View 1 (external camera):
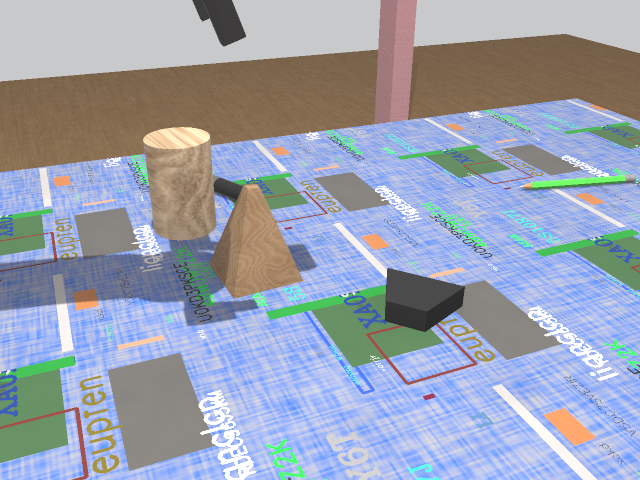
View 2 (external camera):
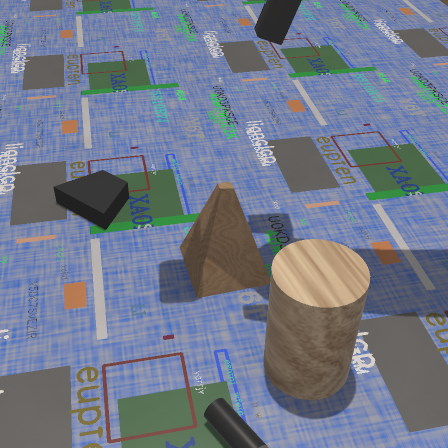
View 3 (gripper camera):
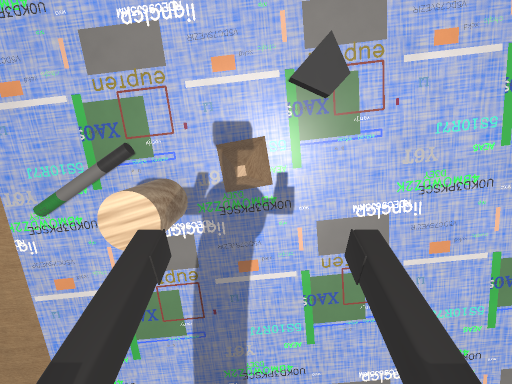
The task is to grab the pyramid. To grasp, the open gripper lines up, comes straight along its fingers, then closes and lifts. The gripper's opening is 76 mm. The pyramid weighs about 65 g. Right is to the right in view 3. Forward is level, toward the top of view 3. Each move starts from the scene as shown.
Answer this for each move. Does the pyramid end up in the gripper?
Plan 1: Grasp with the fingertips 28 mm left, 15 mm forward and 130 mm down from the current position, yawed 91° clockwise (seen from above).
No
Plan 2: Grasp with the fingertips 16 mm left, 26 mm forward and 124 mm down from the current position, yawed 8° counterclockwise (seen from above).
Yes
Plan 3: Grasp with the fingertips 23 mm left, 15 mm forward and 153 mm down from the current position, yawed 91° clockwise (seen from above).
Yes
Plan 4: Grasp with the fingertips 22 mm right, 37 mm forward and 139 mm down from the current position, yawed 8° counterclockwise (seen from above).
No
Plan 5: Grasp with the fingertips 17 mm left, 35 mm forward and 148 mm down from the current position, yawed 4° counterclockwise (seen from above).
Yes
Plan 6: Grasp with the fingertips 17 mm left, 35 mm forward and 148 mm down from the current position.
Yes
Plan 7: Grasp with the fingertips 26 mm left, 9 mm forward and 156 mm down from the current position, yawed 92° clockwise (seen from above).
Yes
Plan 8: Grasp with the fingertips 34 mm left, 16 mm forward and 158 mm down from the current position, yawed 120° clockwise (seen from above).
No
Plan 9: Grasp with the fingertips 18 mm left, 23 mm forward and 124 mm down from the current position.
Yes
